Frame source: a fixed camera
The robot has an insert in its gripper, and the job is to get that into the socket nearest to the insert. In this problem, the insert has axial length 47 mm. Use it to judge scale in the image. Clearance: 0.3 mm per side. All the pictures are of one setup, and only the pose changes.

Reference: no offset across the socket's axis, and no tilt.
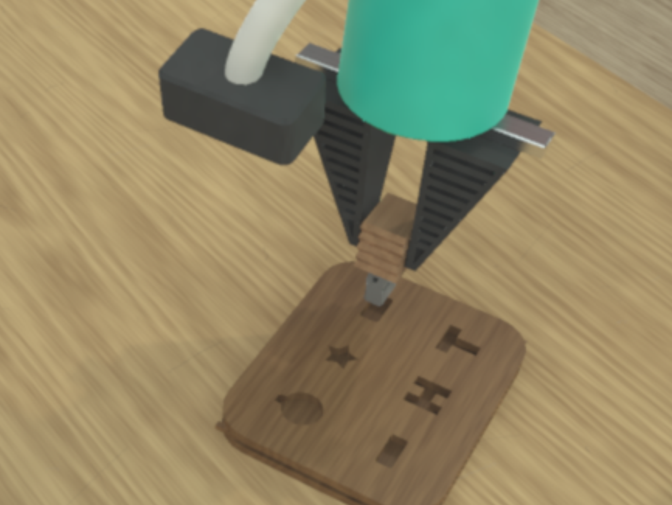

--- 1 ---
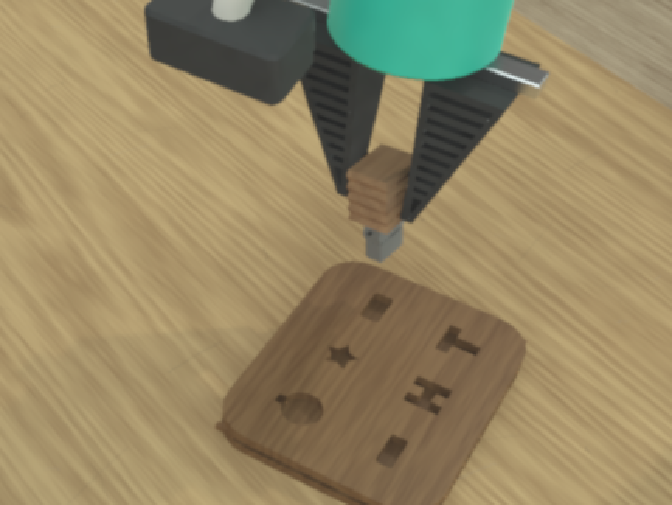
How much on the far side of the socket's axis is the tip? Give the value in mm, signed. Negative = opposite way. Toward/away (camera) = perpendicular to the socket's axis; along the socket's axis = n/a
7.6

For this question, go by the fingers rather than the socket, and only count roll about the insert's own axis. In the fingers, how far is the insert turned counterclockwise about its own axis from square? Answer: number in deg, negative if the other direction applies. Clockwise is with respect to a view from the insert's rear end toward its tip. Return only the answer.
-10
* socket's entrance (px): (376, 307)
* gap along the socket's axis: 29.2 mm

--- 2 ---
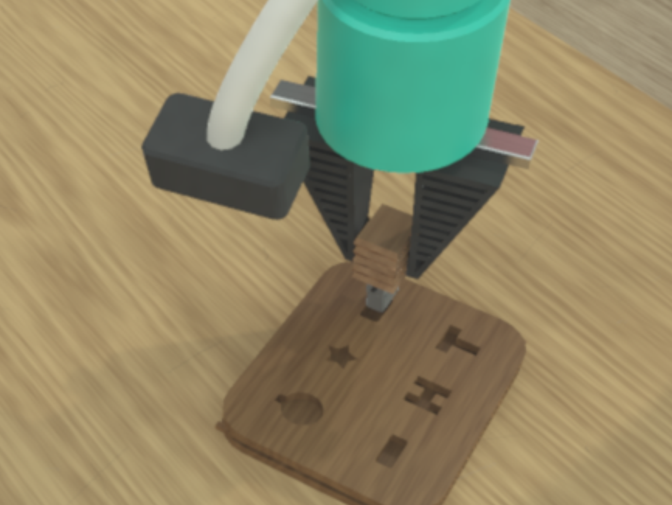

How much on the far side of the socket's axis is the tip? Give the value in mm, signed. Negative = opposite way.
5.0

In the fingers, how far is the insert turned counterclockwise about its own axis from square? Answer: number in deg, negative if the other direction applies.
-9
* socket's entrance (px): (376, 307)
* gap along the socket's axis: 2.5 mm

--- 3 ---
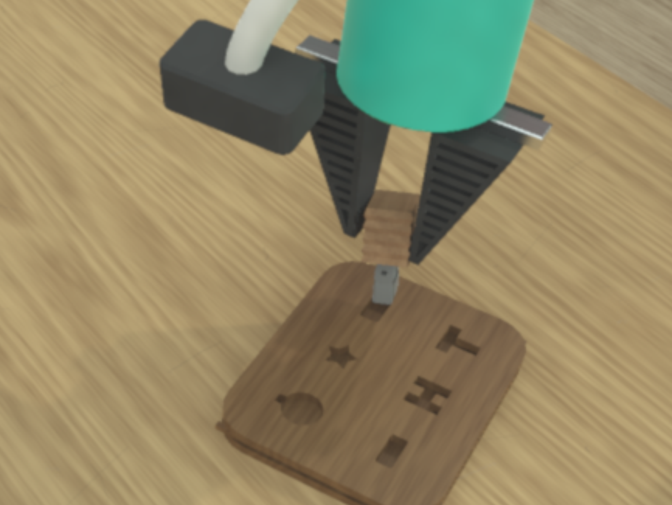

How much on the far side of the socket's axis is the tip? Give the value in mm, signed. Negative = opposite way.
-3.1

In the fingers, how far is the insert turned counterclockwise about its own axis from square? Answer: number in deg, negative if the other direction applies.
13
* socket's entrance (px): (376, 307)
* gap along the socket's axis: 11.3 mm

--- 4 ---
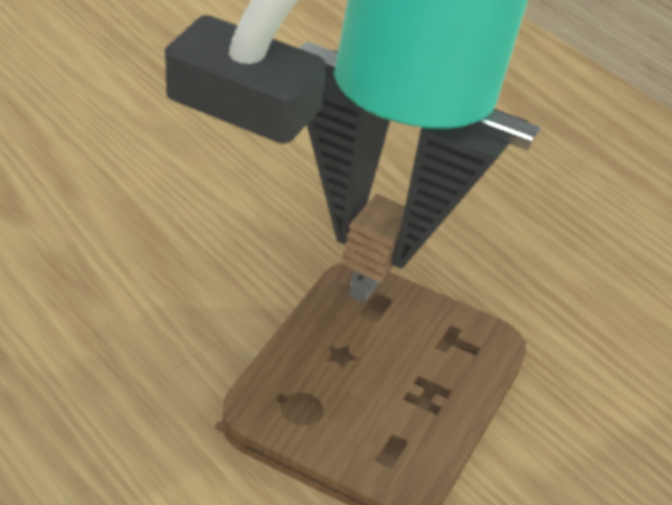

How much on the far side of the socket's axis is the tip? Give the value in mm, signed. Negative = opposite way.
10.5

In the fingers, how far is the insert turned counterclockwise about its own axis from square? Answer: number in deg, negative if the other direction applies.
0
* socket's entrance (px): (376, 307)
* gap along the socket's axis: 0.4 mm

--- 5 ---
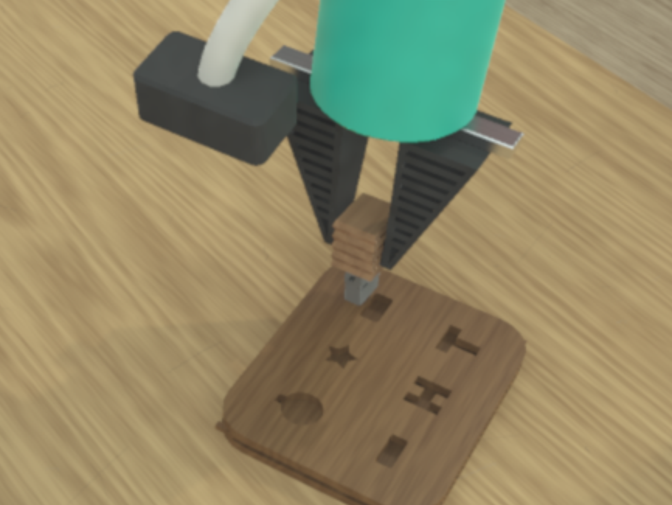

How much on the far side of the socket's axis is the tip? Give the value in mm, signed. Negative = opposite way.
3.3

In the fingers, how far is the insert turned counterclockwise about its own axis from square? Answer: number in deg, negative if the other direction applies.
-4
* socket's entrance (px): (376, 307)
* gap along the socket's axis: 4.6 mm
